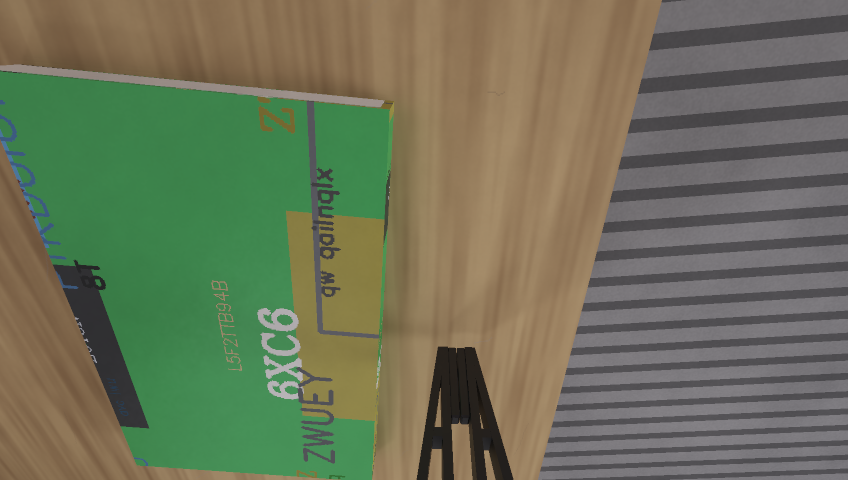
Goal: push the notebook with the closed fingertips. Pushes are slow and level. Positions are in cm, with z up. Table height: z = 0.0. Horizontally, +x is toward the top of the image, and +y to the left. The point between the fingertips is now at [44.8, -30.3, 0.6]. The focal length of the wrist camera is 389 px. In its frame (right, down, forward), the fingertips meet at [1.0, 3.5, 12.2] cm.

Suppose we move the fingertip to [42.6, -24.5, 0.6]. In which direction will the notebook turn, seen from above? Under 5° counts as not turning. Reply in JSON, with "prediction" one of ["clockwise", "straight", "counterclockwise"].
{"prediction": "clockwise"}
